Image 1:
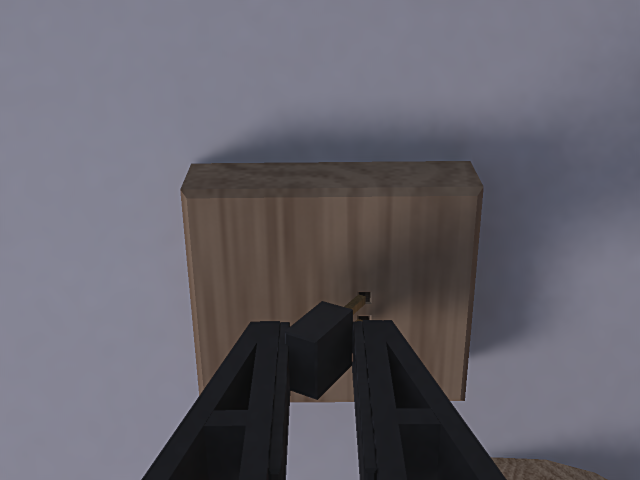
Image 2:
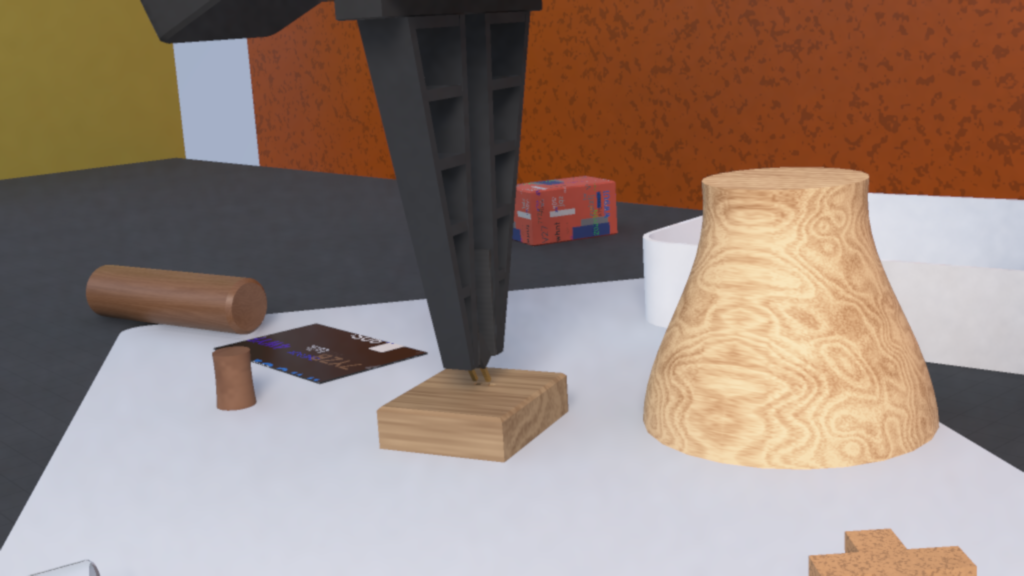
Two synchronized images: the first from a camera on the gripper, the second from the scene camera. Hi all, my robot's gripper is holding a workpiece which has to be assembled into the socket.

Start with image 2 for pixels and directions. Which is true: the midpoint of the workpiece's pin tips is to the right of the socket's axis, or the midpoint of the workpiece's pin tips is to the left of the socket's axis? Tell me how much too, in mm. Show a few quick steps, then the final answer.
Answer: Tip at [482, 380], socket at [484, 384]
Gap along the axis ≈ 1.6 mm
Pushed straight in, it lands at [482, 384]
Its miss has a component of 2.4 px left
Scale that way ≈ 2.92 px/mm
Offset = 2.4 / 2.92 = 0.8 mm
Final answer: left, 0.8 mm
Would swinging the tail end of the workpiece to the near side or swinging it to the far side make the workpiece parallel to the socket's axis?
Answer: far side
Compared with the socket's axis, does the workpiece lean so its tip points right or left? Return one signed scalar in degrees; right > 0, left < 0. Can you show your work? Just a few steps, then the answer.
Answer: Tip at [482, 380]
10 mm back along its center line: [472, 359]
If it were straight, that would be at [480, 351]
The difference has a component of 7.8 px left
At about 2.95 px/mm, that's 7.8 / 2.95 = 2.6 mm
Its tail end leans asin(2.6 / 10) = 15° that way, so its tip points right
Final answer: +15
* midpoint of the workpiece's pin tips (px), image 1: [361, 311]
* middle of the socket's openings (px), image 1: [364, 309]
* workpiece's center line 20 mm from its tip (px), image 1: [304, 362]
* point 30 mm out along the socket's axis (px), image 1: [375, 411]
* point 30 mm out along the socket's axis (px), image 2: [479, 298]
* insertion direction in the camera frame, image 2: [0.06, 0.98, 0.21]
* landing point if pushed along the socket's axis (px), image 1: [361, 306]
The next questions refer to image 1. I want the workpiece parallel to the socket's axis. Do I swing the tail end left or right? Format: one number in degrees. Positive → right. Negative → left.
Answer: +30
